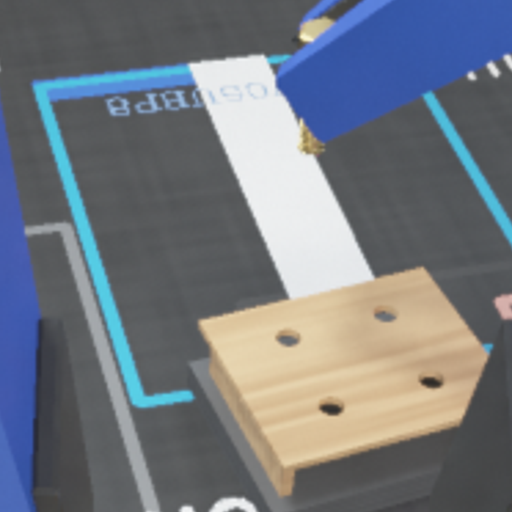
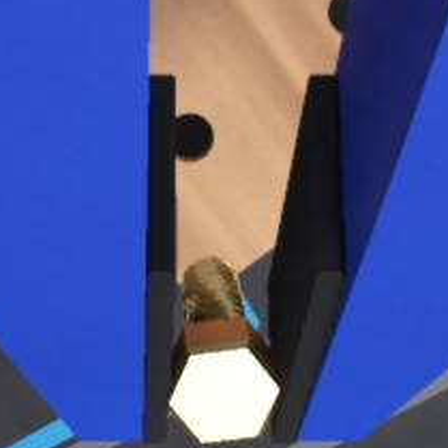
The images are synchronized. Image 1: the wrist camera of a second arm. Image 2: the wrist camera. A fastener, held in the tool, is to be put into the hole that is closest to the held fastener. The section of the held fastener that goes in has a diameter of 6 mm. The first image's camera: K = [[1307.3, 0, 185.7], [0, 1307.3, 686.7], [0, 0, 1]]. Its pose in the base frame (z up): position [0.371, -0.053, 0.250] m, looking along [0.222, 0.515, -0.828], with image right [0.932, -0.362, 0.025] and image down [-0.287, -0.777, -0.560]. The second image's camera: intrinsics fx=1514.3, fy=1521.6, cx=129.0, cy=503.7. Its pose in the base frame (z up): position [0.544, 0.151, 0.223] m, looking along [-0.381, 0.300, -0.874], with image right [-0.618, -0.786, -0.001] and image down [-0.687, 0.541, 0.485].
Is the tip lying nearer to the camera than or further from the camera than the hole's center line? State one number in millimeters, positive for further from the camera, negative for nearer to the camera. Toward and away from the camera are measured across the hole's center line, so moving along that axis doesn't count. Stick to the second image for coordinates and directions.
0
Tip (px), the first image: (310, 148)
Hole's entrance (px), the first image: (288, 337)
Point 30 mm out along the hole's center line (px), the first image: (299, 238)
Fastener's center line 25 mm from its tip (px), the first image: (322, 39)
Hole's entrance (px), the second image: (189, 138)
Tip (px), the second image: (210, 283)
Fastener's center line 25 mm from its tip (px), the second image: (223, 386)
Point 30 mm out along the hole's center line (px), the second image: (198, 209)
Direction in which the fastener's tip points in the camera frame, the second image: [0.00, -0.49, 0.87]
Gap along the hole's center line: 54 mm
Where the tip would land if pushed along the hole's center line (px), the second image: (191, 137)
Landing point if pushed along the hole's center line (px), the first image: (288, 338)
